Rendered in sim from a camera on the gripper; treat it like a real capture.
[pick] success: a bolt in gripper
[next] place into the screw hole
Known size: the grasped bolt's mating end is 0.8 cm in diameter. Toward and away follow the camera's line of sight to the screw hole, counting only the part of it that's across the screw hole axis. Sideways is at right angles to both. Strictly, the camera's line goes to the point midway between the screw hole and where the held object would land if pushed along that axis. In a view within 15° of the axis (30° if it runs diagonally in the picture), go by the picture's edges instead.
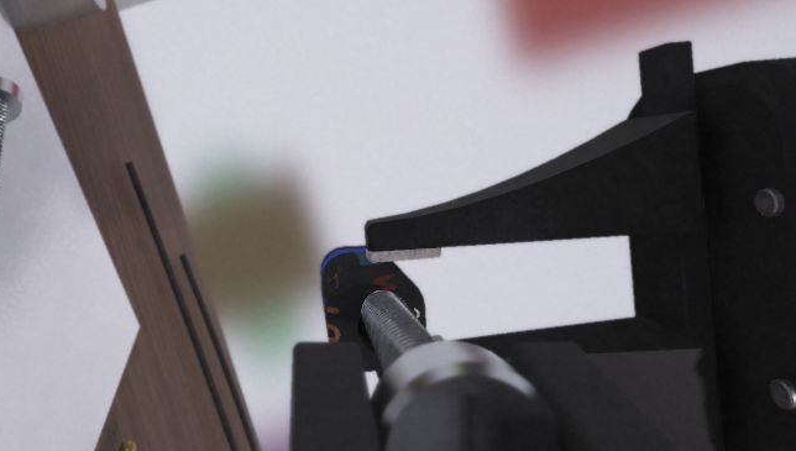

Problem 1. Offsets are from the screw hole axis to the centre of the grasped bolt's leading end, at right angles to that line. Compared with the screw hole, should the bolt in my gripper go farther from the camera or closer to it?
It should go farther from the camera.
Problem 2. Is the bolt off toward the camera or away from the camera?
toward the camera
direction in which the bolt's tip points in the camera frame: [0.02, 0.05, 1.00]
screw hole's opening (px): (382, 328)
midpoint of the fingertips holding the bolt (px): (432, 393)
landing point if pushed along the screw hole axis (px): (380, 307)
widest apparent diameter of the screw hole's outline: 49 px
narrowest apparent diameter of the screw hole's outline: 49 px
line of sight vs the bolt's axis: 13°
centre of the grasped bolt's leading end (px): (383, 311)
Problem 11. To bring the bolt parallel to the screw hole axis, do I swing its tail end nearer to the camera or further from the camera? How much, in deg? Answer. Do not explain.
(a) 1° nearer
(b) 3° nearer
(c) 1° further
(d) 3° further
d
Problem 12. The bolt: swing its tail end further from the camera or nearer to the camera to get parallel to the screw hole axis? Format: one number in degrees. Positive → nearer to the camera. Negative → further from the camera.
-3
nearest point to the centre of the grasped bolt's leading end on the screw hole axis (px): (384, 333)
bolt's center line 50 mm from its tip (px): (450, 425)
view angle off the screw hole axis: 18°
